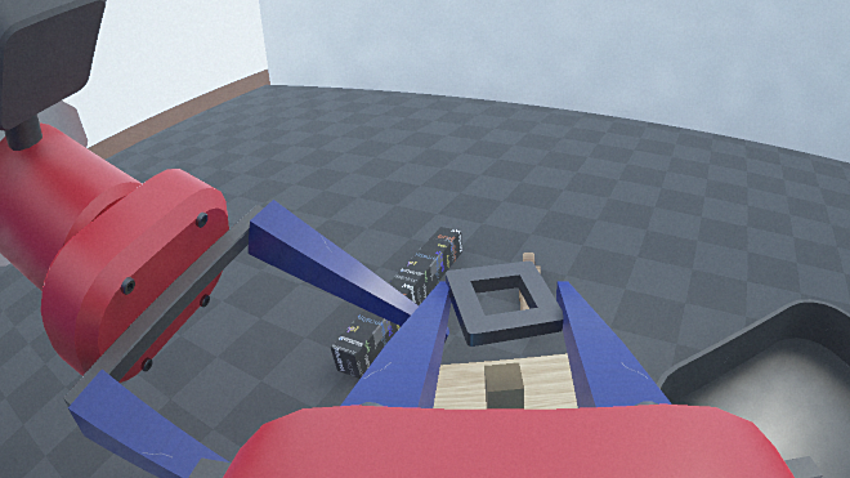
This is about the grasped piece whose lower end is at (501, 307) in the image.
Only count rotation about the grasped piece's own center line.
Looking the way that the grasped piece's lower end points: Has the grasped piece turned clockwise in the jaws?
No

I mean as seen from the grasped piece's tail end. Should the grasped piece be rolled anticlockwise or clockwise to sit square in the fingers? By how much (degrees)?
Clockwise, 18°

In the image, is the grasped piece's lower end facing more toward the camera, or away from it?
Away

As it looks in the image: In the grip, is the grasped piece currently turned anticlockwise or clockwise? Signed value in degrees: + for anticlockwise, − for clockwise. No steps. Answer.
+18
